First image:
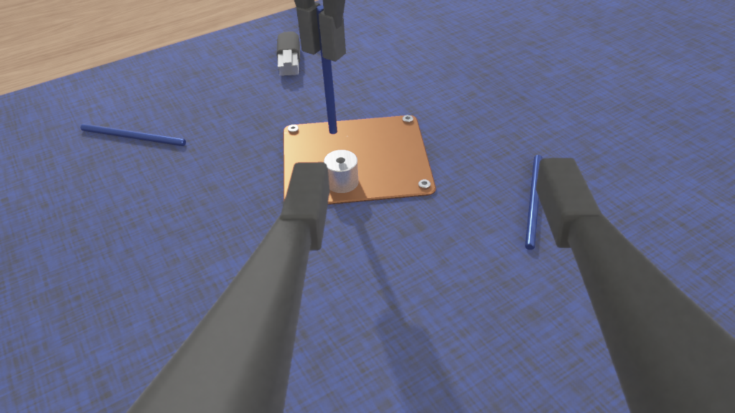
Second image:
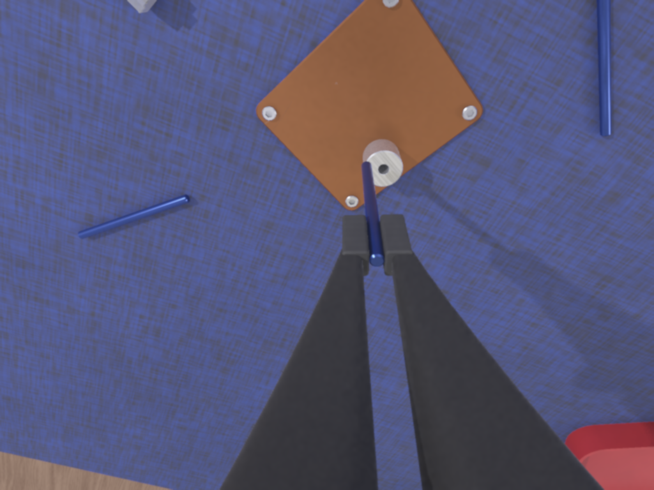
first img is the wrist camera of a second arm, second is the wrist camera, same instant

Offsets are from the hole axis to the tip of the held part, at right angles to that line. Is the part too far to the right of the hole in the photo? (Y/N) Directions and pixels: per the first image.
N
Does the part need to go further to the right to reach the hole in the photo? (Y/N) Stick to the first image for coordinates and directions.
Y
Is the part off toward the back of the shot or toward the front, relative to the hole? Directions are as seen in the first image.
Toward the back
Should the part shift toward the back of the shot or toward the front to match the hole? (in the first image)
Toward the front
